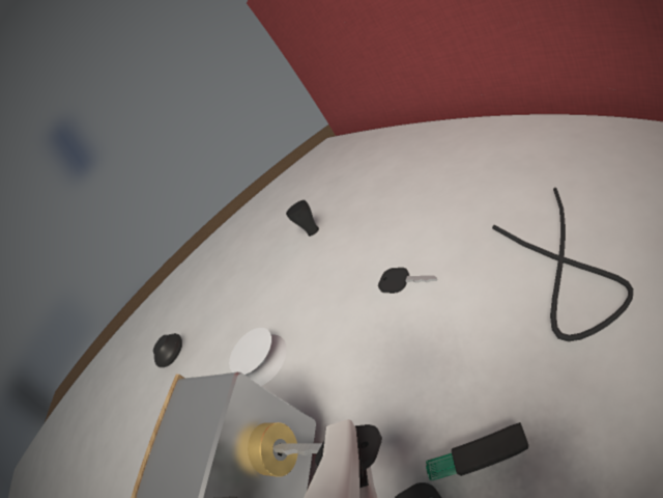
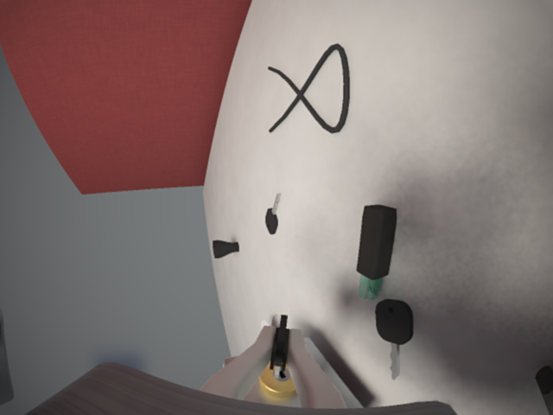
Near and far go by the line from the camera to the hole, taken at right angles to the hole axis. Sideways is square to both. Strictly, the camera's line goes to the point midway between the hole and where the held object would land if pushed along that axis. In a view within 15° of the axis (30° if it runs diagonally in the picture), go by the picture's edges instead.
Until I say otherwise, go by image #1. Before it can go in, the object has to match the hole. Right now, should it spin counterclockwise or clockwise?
counterclockwise
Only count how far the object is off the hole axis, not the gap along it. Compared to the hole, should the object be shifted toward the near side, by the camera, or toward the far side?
Toward the far side, 4.6 mm.
